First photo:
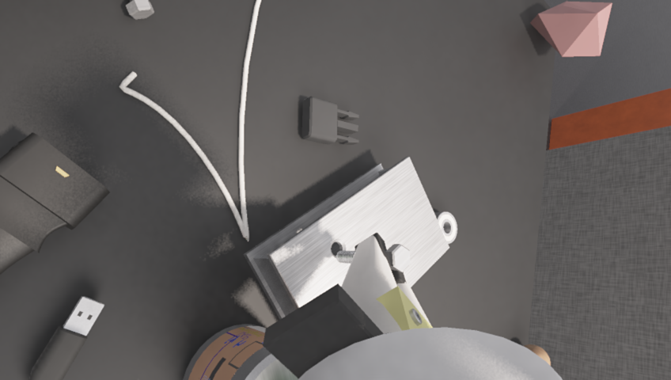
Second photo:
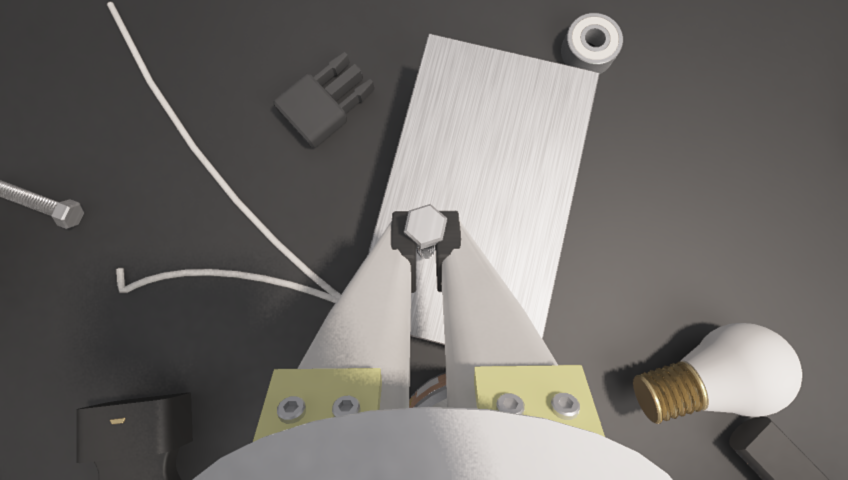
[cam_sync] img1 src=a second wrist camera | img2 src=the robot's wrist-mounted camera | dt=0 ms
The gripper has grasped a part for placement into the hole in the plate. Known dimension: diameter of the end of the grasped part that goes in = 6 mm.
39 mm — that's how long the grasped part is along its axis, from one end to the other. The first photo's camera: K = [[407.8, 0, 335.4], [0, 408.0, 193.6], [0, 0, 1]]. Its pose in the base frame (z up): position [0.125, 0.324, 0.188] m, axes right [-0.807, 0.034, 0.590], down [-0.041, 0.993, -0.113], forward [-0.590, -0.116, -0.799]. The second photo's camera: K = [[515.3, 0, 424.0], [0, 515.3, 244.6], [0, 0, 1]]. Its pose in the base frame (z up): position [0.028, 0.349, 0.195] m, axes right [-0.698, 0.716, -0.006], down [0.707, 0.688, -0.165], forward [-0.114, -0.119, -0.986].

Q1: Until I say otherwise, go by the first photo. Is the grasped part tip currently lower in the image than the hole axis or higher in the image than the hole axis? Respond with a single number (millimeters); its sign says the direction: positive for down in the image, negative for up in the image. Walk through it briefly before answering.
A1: Leading end at (341, 256), hole at (338, 248)
Gap along the axis ≈ 7.4 mm
Pushed straight in, it lands at (331, 256)
Its miss has a component of 8.0 px down in the image
Scale that way ≈ 2.11 px/mm
Offset = 8.0 / 2.11 = 3.8 mm
So: 3.8

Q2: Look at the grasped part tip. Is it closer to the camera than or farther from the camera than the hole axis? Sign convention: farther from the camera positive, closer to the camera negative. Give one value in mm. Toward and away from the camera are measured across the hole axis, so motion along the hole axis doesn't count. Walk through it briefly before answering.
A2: Leading end at (341, 256), hole at (338, 248)
Gap along the axis ≈ 7.4 mm
Pushed straight in, it lands at (331, 256)
Its miss has a component of 6.5 px closer to the camera
Scale that way ≈ 1.68 px/mm
Offset = 6.5 / 1.68 = 3.9 mm
So: -3.9
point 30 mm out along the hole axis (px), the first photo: (380, 248)
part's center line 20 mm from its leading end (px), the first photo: (369, 257)
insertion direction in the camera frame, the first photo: [-0.59, 0.11, 0.80]
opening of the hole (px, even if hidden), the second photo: (426, 237)
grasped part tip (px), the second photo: (426, 250)
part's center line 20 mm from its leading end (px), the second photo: (425, 238)
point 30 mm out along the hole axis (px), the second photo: (426, 217)
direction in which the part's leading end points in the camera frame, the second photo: [0.01, 0.16, 0.99]
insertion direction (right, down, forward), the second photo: [0.01, 0.16, 0.99]
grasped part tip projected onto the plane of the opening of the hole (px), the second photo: (426, 253)
